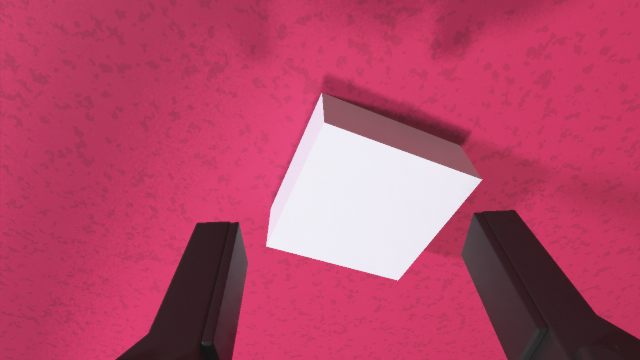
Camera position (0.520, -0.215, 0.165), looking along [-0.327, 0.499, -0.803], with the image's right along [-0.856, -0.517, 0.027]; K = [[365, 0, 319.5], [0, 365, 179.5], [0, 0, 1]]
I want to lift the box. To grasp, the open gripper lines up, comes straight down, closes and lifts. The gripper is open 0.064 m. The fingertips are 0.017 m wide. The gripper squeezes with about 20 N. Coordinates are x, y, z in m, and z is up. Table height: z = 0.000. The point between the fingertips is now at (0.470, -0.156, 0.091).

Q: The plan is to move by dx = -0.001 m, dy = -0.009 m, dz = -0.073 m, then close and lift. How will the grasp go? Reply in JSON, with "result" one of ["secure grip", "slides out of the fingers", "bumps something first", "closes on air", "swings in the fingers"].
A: {"result": "slides out of the fingers"}

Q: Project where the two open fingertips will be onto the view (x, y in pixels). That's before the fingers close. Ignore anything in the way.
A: (278, 107) and (425, 102)

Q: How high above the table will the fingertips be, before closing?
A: 0.018 m

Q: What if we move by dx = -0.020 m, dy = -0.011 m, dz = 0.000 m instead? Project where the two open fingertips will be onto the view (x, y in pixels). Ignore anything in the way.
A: (322, 244) and (542, 235)

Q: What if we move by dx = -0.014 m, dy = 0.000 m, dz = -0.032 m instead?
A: (290, 192) and (463, 185)

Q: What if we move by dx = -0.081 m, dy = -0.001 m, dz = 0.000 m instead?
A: (453, 320) and (631, 312)

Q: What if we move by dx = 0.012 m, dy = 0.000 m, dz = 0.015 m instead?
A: (191, 271) and (452, 260)

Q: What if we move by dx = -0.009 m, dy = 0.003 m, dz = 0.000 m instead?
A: (268, 258) and (481, 249)

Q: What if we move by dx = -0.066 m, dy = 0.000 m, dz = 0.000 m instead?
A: (421, 309) and (604, 301)
